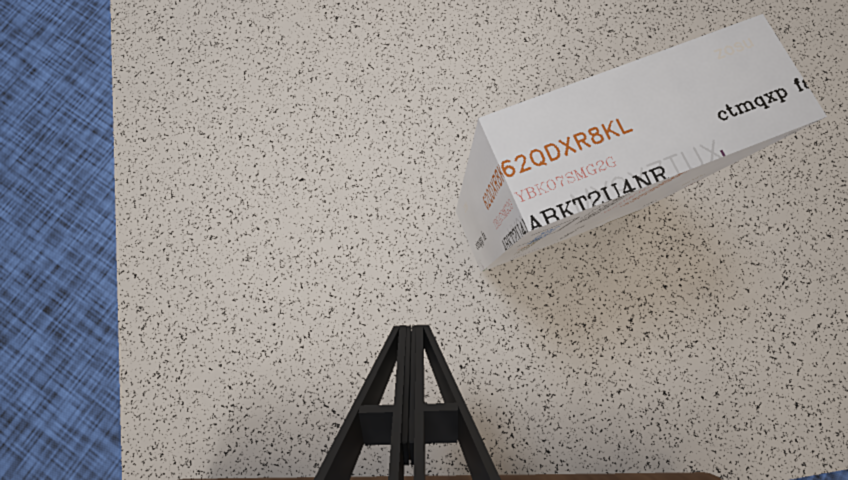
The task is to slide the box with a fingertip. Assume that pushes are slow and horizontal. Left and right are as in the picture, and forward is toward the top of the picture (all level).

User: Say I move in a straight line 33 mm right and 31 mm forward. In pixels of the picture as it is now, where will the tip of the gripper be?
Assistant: [524, 227]

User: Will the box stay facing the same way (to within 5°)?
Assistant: Yes.
